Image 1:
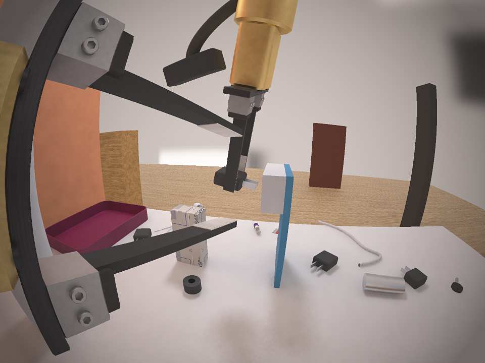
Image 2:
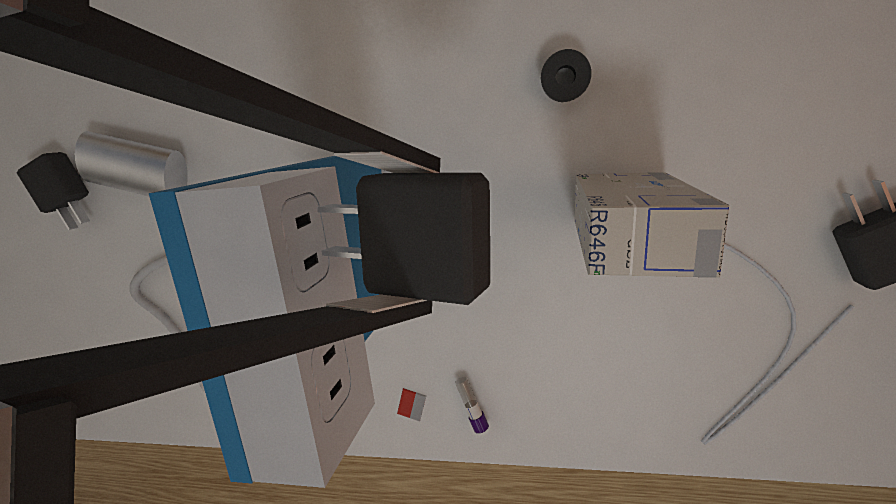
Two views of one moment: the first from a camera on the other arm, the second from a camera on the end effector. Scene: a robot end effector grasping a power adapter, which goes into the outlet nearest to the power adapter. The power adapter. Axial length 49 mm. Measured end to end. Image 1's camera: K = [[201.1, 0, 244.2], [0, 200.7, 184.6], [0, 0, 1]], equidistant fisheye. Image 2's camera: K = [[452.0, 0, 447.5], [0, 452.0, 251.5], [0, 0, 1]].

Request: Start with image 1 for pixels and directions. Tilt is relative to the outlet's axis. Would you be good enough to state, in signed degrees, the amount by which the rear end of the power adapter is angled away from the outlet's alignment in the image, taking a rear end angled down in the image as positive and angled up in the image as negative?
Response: -12°
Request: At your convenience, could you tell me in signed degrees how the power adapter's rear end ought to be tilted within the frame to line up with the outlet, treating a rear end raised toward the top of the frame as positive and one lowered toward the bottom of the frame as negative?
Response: -12°
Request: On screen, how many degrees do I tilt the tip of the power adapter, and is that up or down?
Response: 12°, up
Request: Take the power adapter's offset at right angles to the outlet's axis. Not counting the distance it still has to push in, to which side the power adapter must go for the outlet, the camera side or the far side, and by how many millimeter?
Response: To the far side, 3.4 mm.
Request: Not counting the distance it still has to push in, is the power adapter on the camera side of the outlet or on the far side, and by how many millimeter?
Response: On the camera side, 3.4 mm.
